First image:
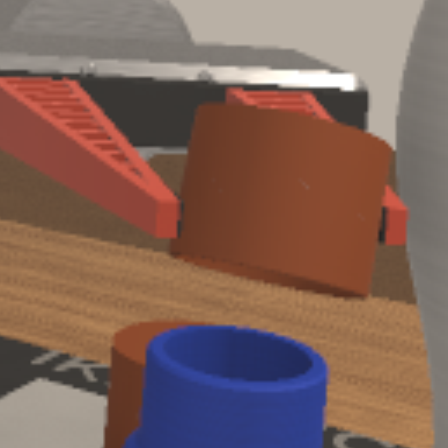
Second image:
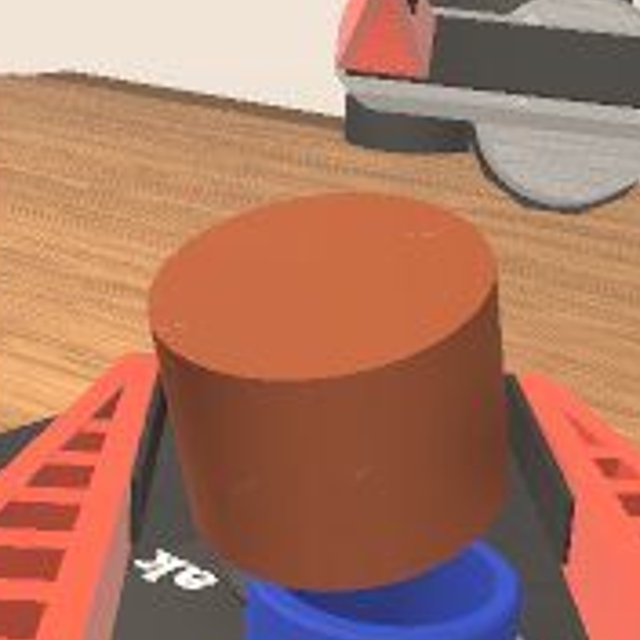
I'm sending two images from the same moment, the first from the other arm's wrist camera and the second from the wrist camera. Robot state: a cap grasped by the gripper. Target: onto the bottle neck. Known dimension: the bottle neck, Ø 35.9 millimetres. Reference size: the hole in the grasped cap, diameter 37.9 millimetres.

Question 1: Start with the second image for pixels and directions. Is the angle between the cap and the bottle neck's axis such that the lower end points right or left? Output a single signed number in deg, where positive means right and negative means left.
10
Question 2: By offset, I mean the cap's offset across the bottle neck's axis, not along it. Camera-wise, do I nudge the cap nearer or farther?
farther
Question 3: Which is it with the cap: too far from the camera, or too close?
Too close to the camera, 3.8 mm.
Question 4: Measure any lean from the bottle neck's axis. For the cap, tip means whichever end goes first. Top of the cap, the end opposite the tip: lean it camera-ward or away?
Away
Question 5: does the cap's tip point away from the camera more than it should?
yes
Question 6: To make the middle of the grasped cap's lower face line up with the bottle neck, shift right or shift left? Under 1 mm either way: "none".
right
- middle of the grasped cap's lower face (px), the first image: [266, 277]
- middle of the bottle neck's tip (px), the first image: [237, 353]
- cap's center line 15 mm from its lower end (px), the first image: [280, 202]
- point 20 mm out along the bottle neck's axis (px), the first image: [246, 252]
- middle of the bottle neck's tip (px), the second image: [385, 570]
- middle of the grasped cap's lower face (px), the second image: [349, 477]
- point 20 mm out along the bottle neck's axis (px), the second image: [396, 427]
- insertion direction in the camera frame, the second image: [-0.06, 0.97, 0.23]
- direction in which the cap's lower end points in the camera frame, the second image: [0.13, 0.87, 0.48]
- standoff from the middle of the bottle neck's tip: 14.2 mm
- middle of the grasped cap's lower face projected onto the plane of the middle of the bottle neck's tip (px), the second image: [342, 579]
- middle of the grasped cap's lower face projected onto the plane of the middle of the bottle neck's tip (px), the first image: [260, 348]
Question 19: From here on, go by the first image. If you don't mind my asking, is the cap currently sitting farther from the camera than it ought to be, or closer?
farther
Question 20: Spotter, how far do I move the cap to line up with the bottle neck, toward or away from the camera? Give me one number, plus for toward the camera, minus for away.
+5.0 mm
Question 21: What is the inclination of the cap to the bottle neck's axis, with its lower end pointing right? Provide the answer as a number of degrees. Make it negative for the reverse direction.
-6
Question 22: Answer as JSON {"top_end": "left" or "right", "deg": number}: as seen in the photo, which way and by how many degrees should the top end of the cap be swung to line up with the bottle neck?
{"top_end": "left", "deg": 6}
